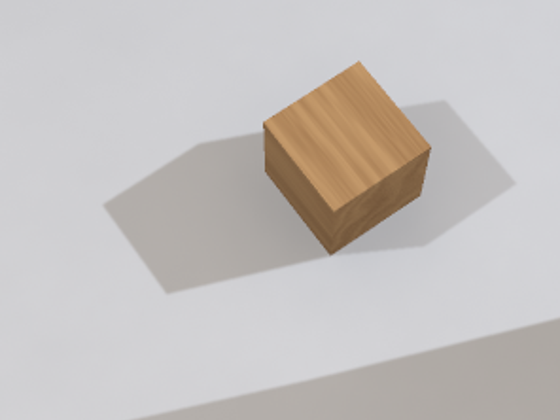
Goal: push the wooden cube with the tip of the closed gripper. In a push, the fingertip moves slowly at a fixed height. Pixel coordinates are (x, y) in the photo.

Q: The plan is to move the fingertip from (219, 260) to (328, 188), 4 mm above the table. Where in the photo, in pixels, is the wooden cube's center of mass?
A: (344, 160)

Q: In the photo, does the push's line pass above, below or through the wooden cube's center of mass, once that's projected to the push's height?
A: Through it

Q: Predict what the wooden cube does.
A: It slides along with almost no turn.
